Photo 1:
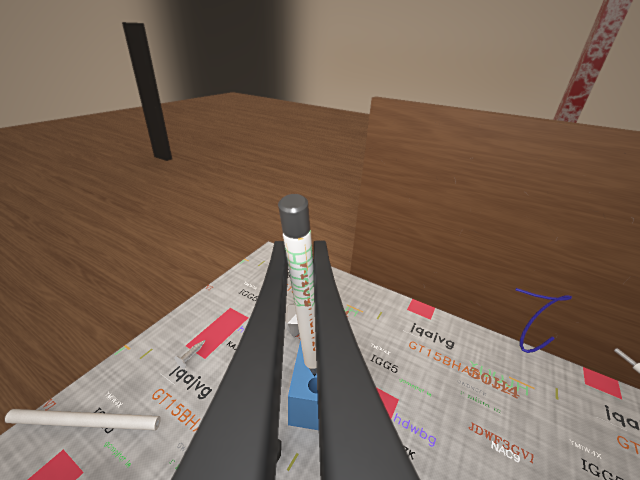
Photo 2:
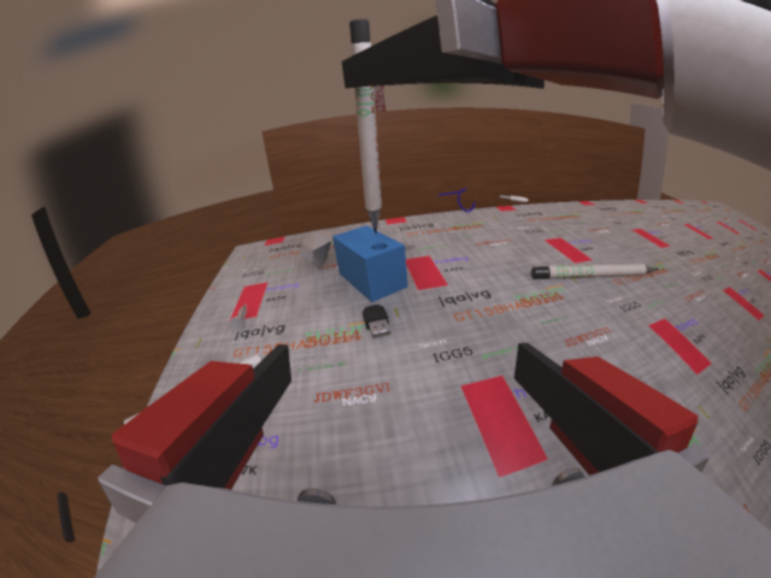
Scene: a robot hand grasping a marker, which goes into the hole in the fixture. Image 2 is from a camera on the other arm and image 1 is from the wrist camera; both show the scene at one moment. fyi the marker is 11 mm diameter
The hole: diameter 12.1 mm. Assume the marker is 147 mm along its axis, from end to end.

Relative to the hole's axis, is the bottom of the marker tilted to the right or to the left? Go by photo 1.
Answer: Right

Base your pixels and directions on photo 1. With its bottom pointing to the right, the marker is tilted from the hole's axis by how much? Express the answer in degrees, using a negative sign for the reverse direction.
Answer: +4

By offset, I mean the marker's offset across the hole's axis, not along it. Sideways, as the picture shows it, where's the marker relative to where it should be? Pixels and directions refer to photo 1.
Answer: Too far left

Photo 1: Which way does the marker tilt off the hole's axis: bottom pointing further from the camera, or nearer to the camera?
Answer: Further

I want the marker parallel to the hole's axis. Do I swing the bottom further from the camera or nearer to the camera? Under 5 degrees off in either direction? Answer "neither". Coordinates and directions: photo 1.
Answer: Nearer
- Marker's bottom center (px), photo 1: (314, 375)
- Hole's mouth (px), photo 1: (316, 385)
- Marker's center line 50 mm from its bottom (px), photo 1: (309, 337)
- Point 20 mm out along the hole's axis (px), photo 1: (317, 367)
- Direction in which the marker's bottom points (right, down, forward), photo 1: [0.05, 0.73, 0.68]
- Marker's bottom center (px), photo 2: (375, 233)
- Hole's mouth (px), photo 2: (379, 246)
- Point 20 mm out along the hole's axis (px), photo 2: (376, 221)
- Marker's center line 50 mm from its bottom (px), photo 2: (370, 170)
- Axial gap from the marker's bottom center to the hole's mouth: 11 mm
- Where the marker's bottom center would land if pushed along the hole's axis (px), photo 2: (377, 247)
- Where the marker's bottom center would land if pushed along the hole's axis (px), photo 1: (314, 385)

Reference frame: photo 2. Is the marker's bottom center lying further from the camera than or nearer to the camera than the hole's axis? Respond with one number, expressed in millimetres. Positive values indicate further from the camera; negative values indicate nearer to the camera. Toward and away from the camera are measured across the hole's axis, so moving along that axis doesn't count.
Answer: -1
